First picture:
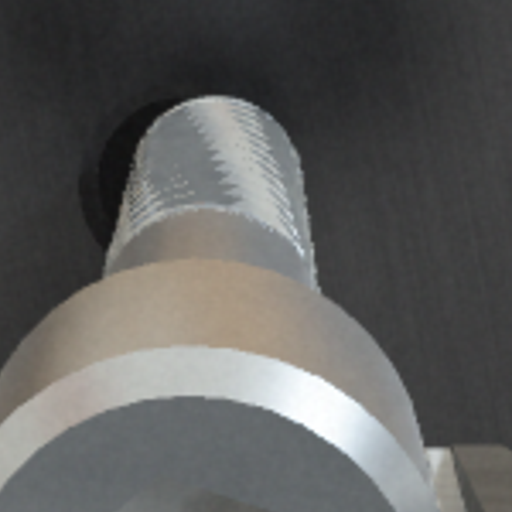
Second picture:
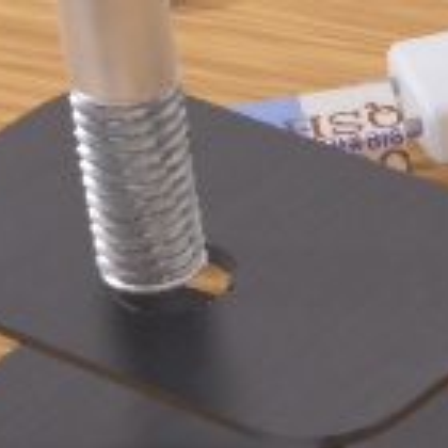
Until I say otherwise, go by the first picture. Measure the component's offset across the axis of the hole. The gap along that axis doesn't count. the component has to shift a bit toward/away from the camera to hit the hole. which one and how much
away, 2 mm

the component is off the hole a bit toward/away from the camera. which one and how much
toward, 2 mm

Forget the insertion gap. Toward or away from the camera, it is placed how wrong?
Too much toward the camera

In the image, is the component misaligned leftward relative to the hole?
No

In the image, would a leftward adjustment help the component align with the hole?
Yes
